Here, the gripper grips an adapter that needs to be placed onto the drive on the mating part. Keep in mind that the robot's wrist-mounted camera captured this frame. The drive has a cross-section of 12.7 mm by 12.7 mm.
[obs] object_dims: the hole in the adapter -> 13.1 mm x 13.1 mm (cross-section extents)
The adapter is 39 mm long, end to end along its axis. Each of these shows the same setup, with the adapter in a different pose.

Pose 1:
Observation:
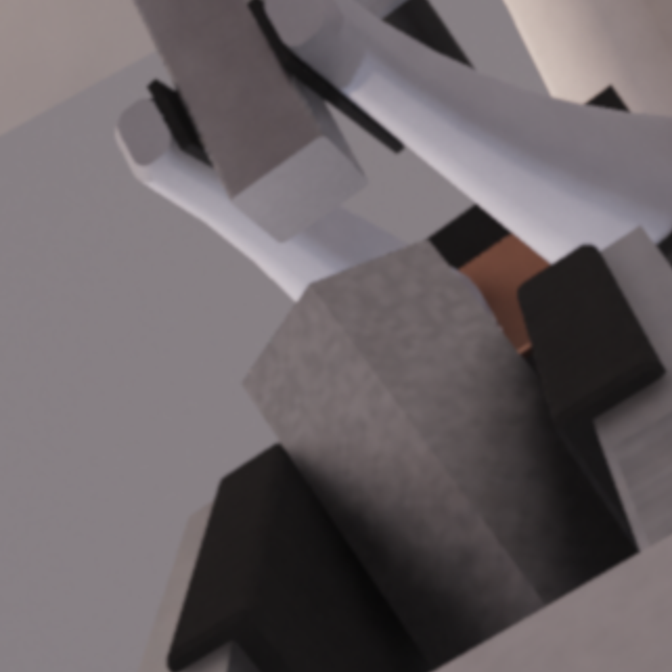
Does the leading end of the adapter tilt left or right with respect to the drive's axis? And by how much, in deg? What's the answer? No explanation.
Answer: 8 degrees left
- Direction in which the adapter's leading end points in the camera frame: [-0.51, -0.74, 0.43]

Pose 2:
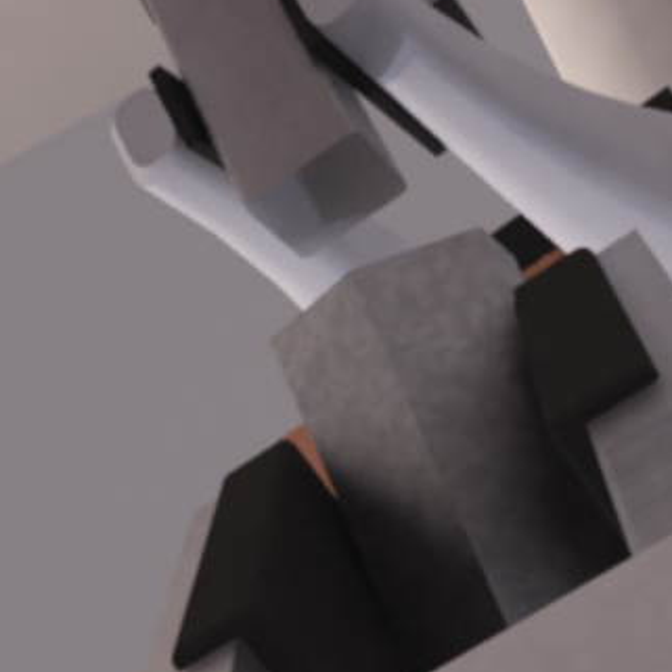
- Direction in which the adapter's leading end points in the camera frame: [-0.39, -0.90, 0.18]

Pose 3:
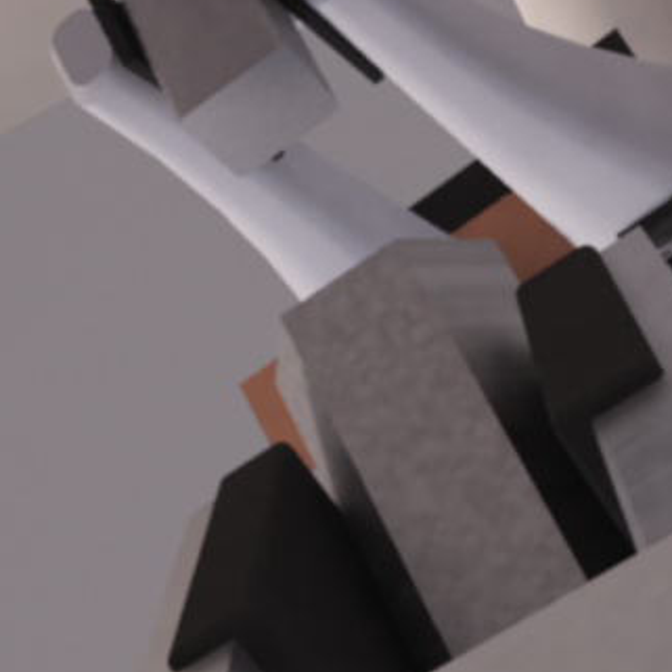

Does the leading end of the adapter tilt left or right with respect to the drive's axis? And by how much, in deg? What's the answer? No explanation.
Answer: 1 degree left
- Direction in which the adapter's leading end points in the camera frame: [-0.42, -0.84, 0.34]

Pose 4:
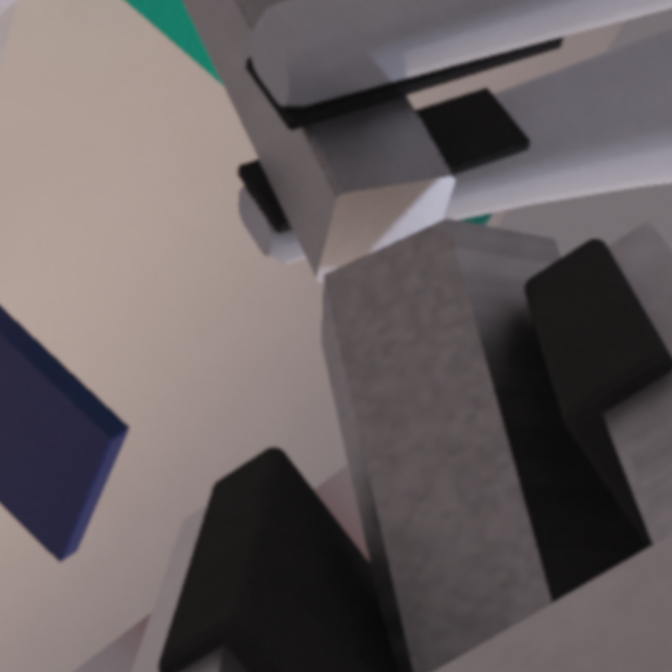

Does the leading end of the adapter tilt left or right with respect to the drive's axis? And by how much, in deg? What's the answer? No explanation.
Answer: 12 degrees right
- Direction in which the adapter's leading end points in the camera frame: [-0.20, -0.90, 0.38]

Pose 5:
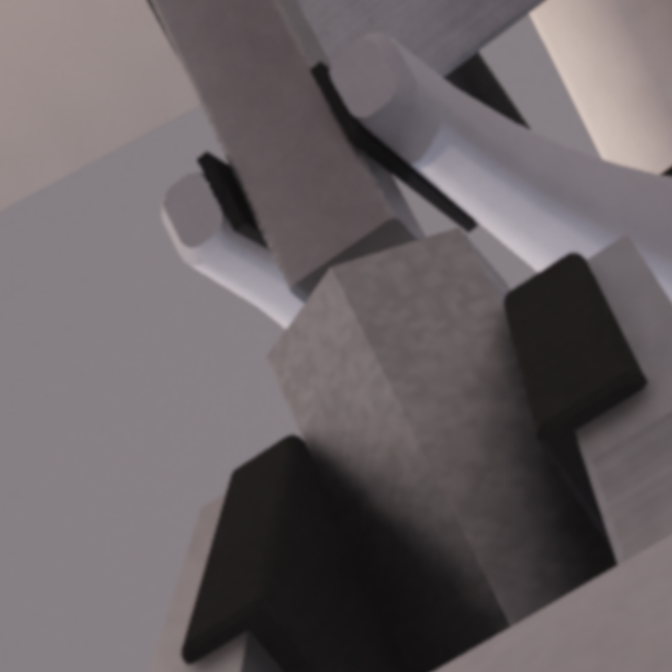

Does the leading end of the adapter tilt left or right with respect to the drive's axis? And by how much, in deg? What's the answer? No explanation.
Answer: 0 degrees
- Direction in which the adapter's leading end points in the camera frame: [-0.38, -0.81, 0.44]

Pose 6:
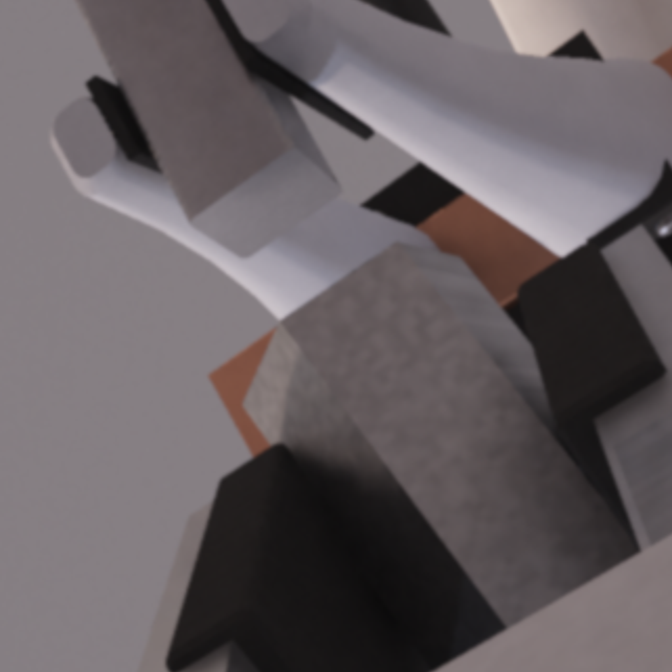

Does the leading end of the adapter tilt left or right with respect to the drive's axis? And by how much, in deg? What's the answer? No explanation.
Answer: 8 degrees left
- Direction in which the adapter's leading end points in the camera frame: [-0.56, -0.77, 0.30]

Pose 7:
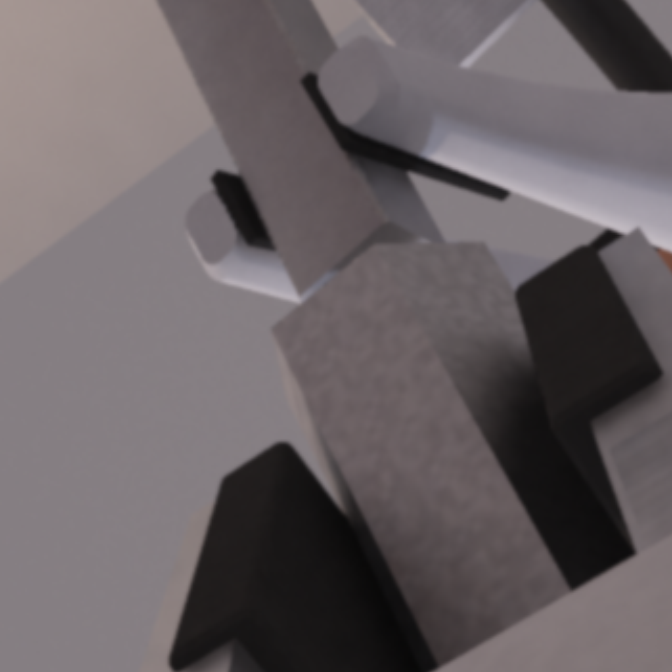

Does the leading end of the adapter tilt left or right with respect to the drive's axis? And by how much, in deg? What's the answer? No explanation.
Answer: 2 degrees left
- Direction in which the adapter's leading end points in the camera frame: [-0.40, -0.80, 0.45]

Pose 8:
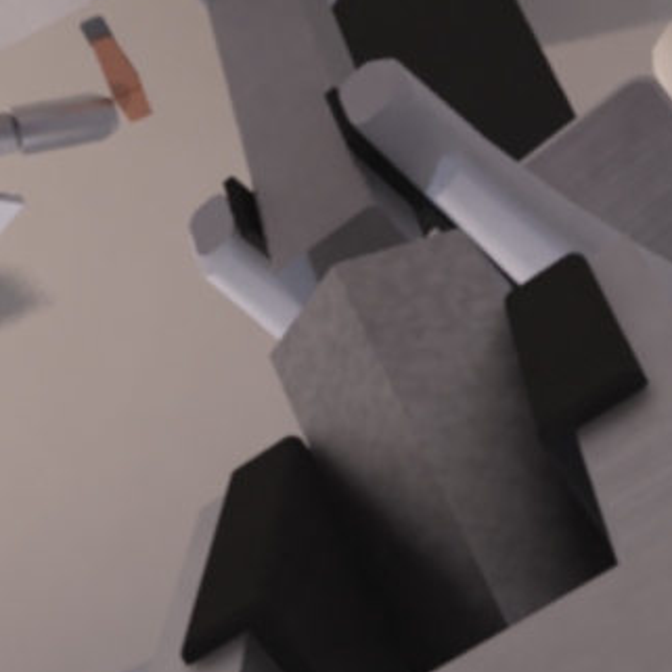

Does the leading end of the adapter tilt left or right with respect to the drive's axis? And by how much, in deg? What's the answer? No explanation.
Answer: 6 degrees left
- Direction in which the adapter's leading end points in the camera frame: [-0.37, -0.81, 0.45]
